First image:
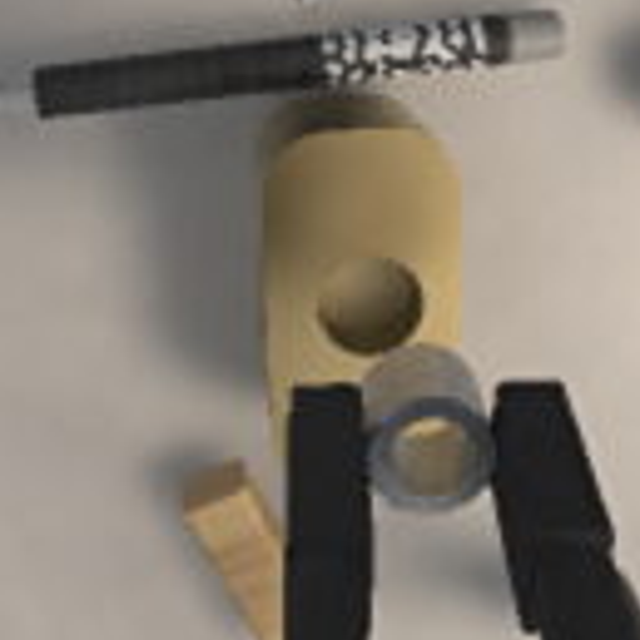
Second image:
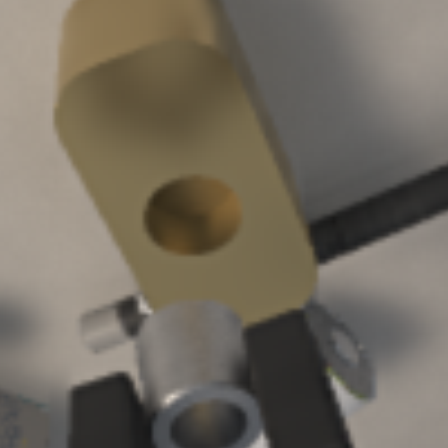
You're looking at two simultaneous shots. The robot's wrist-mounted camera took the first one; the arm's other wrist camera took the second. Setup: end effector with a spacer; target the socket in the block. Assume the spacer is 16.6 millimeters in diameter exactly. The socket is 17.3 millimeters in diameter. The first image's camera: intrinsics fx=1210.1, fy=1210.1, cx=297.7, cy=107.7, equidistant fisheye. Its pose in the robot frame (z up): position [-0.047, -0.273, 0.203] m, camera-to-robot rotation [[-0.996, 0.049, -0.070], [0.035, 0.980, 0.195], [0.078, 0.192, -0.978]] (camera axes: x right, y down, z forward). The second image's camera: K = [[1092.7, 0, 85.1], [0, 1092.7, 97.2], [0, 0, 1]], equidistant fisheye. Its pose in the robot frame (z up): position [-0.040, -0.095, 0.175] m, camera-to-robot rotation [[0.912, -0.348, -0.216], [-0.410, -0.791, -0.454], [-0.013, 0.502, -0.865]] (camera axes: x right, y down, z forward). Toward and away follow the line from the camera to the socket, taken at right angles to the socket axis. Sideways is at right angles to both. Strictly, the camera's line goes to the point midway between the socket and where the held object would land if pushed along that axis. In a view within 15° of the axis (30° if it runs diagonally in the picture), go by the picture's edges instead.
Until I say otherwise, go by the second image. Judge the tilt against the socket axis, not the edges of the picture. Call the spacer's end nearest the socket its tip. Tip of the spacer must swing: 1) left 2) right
2

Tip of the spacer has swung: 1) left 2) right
1
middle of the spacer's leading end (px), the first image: (418, 399)
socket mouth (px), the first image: (371, 306)
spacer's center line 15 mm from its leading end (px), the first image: (429, 448)
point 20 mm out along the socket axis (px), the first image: (389, 354)
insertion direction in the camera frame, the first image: [-0.08, -0.19, 0.98]
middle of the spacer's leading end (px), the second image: (190, 342)
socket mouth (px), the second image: (193, 216)
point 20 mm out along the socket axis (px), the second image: (201, 291)
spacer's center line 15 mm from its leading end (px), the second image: (205, 413)
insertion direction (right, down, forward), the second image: [0.01, -0.50, 0.86]
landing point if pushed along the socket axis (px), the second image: (178, 213)
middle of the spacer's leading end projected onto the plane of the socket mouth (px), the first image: (383, 315)

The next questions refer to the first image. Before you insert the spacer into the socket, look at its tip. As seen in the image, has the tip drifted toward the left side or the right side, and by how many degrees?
The right side, 4.0 degrees

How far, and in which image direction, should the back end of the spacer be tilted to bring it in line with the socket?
4.0° to the right
